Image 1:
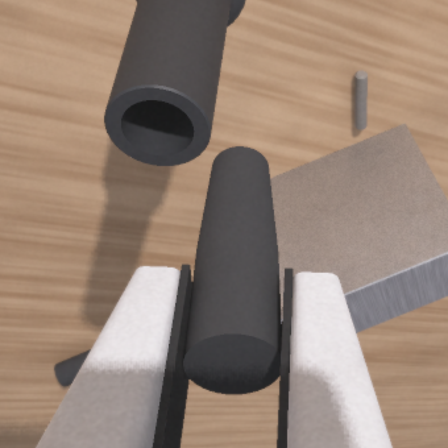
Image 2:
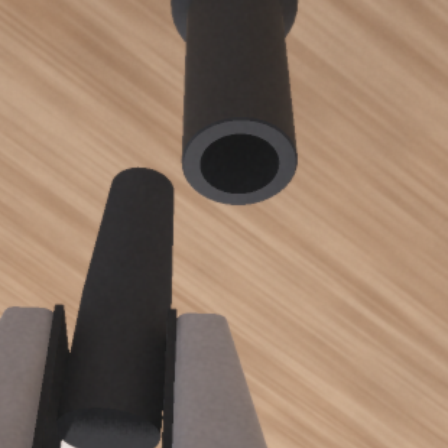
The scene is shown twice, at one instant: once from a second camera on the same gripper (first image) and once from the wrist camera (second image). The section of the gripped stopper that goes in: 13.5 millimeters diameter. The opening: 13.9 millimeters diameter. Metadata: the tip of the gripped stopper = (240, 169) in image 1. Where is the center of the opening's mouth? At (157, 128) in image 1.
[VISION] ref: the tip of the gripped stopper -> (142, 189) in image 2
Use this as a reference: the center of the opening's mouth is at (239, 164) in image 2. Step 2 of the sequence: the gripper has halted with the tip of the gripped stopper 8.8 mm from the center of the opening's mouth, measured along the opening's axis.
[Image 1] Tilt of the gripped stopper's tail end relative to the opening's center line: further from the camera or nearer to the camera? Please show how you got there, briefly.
If it were straight, the gripped stopper would be seen about 44° from end-on
It's seen about 39° from end-on
Its tail end leans 44 - 39 = 5° nearer to the camera, so its tip points further from the camera
=> Nearer

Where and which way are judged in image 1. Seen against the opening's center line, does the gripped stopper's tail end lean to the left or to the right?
Right
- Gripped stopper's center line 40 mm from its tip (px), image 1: (234, 339)
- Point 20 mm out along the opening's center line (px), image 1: (140, 204)
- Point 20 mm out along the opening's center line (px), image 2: (242, 247)
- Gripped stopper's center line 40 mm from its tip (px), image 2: (112, 402)
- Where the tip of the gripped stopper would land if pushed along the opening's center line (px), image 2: (145, 155)
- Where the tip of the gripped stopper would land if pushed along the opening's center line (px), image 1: (243, 137)

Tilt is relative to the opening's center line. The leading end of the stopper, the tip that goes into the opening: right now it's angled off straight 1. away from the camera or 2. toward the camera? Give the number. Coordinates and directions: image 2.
2

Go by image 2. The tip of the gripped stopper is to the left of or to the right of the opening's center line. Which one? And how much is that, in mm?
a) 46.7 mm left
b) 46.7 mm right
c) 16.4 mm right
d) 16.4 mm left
d

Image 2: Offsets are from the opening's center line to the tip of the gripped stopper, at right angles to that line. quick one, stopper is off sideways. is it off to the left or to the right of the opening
to the left
